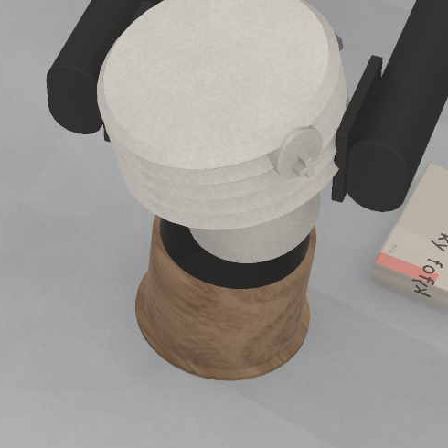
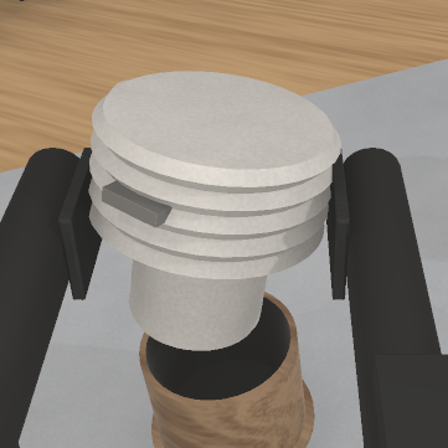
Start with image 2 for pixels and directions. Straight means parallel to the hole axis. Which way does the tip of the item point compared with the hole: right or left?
Left
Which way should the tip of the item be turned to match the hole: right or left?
Right
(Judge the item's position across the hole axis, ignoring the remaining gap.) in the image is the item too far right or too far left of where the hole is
too far left
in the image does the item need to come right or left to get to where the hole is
right
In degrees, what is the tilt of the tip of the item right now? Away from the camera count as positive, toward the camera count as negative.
-5.5°
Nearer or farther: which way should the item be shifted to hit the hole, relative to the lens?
Nearer
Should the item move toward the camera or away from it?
toward
